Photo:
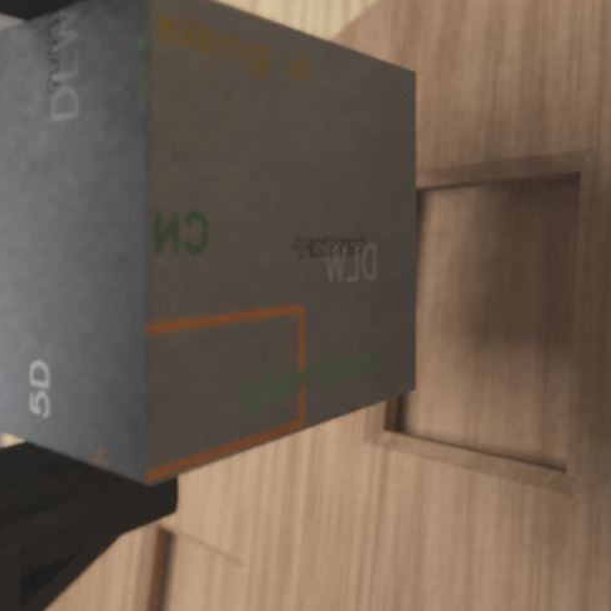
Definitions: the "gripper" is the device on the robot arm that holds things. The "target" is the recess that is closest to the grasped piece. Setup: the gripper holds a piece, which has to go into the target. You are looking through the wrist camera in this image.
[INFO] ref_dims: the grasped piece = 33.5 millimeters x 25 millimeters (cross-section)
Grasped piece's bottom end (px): (322, 230)
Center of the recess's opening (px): (465, 310)
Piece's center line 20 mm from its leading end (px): (197, 230)
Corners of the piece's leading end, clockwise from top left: (244, 100), (417, 72), (417, 389), (244, 361)
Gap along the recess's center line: 23.1 mm
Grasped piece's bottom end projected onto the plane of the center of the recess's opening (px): (439, 259)
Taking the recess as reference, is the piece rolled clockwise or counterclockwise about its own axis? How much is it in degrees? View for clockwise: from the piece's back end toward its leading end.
1° clockwise
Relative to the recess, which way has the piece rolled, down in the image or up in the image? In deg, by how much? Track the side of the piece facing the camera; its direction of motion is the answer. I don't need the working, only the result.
1° down
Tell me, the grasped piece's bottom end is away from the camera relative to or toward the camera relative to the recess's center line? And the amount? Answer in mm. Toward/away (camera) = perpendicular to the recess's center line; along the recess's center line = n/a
5.8 mm away
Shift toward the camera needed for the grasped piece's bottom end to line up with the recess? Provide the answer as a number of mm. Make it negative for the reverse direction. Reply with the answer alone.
5.8
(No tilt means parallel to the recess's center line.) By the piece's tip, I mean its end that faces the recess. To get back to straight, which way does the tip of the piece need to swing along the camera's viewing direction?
Toward the camera
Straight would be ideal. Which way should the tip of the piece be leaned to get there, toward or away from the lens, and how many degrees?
Toward the lens, 10°
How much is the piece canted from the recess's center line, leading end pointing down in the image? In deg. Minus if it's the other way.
-9
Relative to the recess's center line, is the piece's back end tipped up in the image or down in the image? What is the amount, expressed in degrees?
9° down
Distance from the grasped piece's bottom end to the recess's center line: 8.3 mm
